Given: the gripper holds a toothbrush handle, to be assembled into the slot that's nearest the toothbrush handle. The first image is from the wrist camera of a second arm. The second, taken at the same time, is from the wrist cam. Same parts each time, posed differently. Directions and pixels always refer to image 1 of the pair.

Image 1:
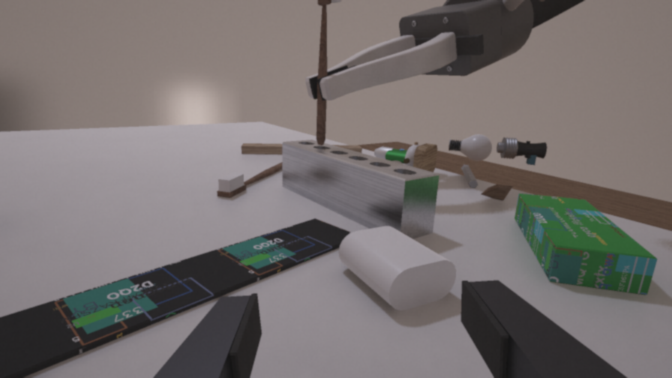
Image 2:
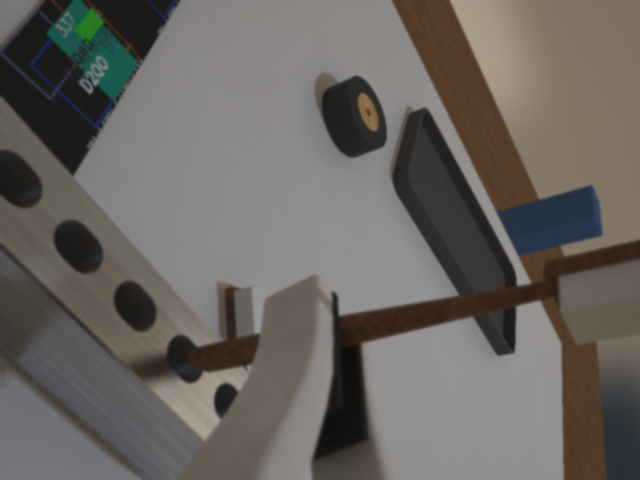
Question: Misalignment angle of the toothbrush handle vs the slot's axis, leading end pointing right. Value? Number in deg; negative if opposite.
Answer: 0
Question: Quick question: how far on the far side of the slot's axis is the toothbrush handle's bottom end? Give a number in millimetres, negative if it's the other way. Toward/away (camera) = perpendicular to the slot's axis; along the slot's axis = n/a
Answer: 1.3
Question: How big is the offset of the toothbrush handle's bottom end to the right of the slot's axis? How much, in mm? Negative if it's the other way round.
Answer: -1.0

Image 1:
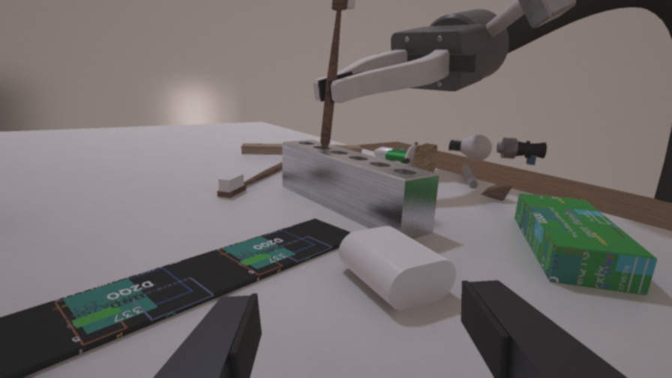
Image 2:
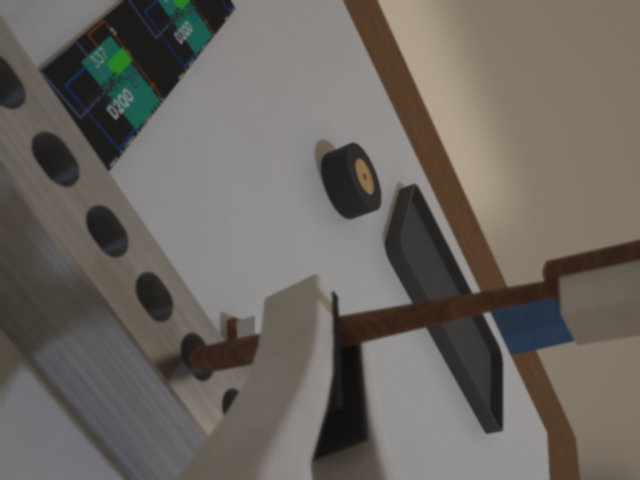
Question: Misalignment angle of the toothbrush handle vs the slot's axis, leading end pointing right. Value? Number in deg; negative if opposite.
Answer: -4
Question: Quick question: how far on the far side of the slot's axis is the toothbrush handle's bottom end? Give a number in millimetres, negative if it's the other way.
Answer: 1.2
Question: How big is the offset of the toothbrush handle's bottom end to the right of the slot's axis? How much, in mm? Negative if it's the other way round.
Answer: 2.0

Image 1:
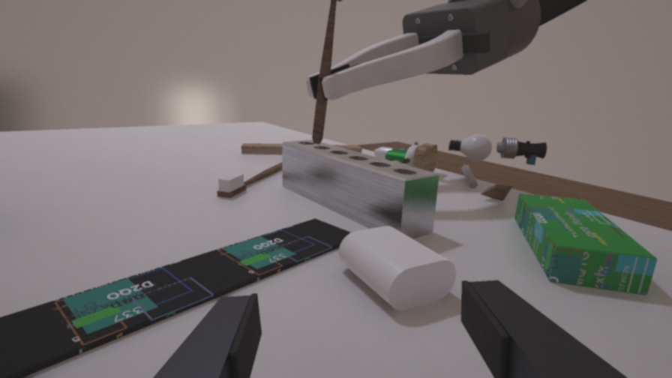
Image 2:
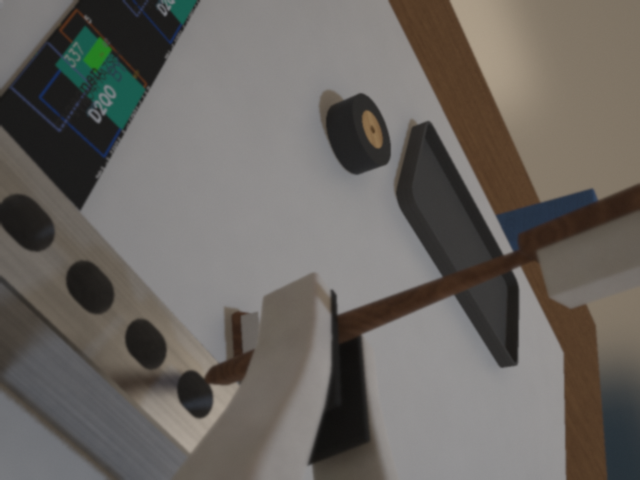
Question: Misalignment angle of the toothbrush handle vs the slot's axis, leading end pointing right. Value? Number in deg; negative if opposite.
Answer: -5
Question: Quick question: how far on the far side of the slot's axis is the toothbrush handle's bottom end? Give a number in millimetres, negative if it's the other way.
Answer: -2.6
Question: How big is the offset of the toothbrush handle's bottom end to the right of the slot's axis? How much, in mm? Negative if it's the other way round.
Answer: -3.9
